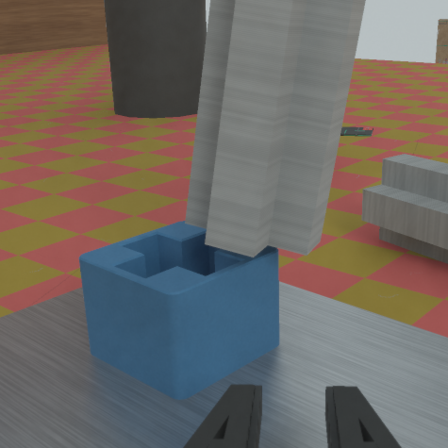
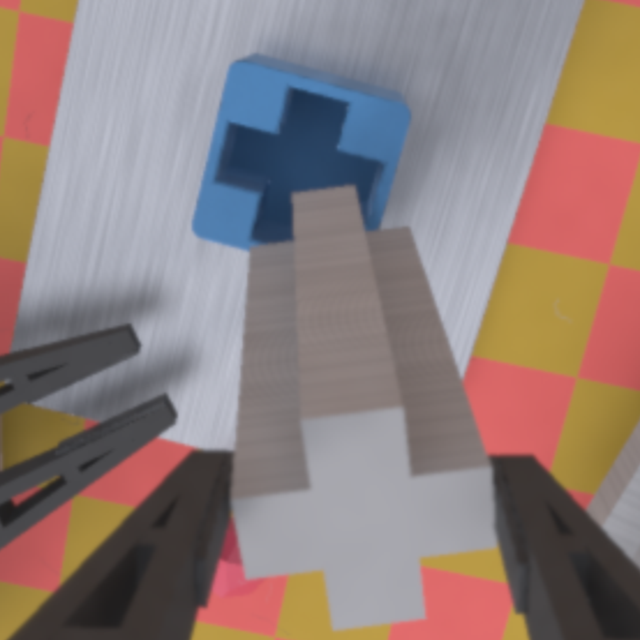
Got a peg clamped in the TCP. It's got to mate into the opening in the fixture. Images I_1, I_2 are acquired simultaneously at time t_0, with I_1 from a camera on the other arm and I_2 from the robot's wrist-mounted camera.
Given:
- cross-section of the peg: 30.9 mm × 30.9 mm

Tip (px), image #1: (253, 232)
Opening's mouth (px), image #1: (179, 251)
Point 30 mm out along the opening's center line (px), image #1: (171, 130)
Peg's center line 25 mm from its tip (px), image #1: (268, 130)
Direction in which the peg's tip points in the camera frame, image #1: [-0.15, 0.92, 0.35]
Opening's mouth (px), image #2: (299, 172)
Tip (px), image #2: (333, 264)
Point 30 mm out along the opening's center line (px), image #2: (287, 201)
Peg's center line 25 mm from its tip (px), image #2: (340, 320)
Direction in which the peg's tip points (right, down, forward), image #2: [-0.04, -0.38, 0.92]
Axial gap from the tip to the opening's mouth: 5 mm
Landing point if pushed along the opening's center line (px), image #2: (334, 257)
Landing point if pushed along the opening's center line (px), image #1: (253, 253)
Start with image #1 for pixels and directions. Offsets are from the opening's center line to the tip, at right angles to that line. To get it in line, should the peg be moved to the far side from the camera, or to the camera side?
To the far side from the camera, 3 mm.
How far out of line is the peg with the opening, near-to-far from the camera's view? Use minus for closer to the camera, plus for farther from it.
-3 mm
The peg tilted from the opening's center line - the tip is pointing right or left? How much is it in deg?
9° left
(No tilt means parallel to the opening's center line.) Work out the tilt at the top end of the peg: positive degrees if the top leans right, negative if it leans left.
+9°
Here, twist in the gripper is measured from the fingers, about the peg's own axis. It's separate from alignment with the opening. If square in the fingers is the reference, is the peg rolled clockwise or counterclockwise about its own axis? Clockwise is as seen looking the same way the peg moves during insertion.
Counterclockwise
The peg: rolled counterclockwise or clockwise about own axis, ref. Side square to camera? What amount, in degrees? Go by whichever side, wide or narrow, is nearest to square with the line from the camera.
18° clockwise
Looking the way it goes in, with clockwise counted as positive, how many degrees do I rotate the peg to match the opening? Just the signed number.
+22
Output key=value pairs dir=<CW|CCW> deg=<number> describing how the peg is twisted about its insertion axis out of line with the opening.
dir=CCW deg=22
